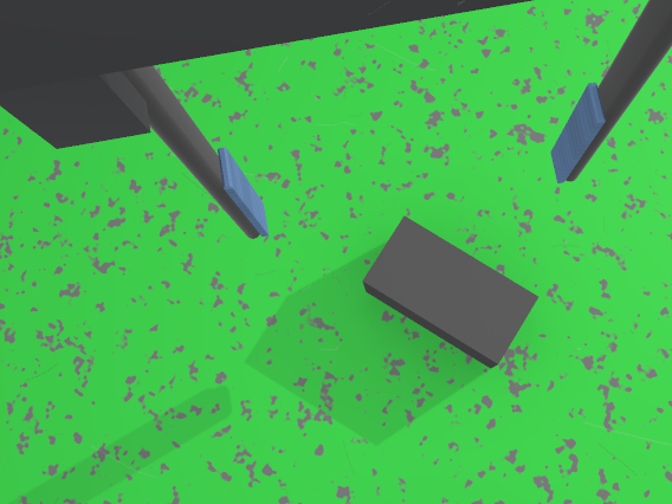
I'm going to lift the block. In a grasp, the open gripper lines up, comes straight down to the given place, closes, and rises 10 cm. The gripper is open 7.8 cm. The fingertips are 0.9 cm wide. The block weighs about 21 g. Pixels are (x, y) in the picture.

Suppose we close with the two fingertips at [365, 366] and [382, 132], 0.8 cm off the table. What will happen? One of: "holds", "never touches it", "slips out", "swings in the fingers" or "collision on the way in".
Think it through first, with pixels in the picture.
Way in: clear.
The fingers overlap it by 1.2 cm from their tips.
They meet a corner or a slope.
That's too steep for friction to hold.
Answer: slips out
